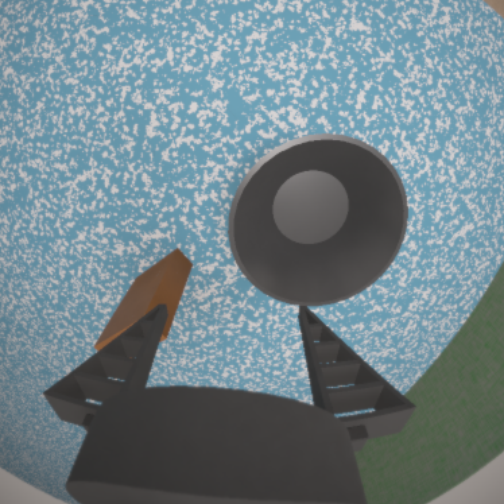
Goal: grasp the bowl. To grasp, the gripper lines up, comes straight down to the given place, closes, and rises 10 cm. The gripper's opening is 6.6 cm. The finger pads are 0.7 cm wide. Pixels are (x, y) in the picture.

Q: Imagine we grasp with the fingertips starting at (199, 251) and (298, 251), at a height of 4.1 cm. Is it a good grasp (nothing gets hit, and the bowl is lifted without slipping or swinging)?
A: No
